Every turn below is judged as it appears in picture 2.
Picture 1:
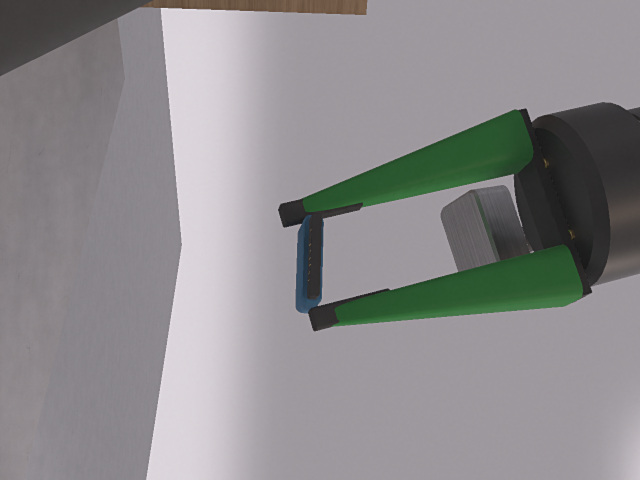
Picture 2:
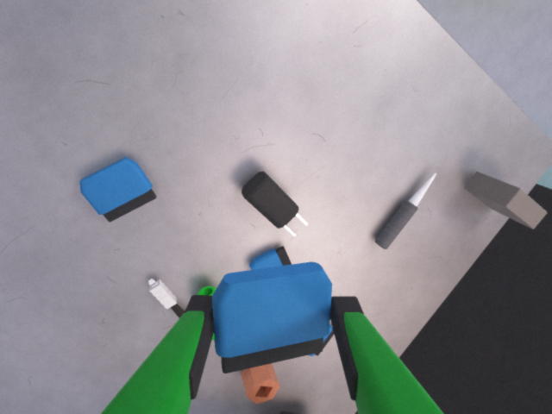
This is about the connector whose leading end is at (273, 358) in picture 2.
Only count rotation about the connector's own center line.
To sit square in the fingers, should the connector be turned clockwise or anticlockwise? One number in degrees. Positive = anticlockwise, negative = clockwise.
-18
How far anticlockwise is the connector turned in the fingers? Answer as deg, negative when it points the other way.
+18
